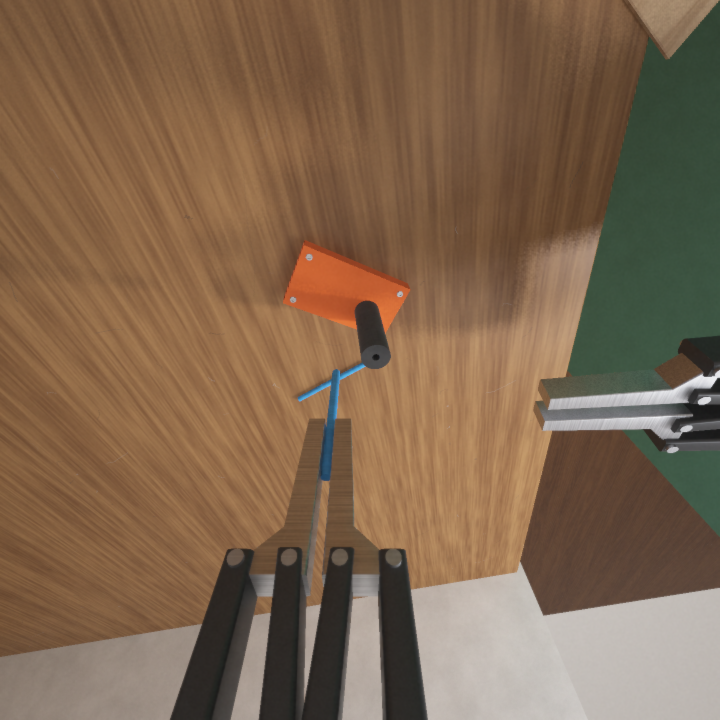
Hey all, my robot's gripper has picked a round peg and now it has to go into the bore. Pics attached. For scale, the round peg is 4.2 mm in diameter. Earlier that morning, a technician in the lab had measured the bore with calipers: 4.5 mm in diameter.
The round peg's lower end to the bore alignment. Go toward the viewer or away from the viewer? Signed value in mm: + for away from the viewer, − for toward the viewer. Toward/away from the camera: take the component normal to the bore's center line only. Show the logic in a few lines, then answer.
Leading end at (336,369), bore at (376,357)
Gap along the axis ≈ 11.5 mm
Pushed straight in, it lands at (335,357)
Its miss has a component of 4.9 px toward the viewer
Scale that way ≈ 1.41 px/mm
Offset = 4.9 / 1.41 = 3.5 mm
So: 3.5

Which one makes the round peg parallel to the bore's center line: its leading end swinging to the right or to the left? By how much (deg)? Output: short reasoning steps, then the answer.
Leading end at (336,369)
50 mm back along its center line: (329,439)
If it were straight, that would be at (339,442)
The difference has a component of 9.2 px to the left
At about 2.37 px/mm, that's 9.2 / 2.37 = 3.9 mm
Its back end leans asin(3.9 / 50) = 4° that way, so its leading end points to the right
So: left, 4°

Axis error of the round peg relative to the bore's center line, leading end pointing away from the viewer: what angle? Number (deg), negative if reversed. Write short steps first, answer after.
If it were straight, the round peg would be seen about 38° from end-on
It's seen about 36° from end-on
Its back end leans 38 - 36 = 2° toward the viewer, so its leading end points away from the viewer
So: 2
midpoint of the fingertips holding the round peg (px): (330,429)
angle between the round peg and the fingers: 0°
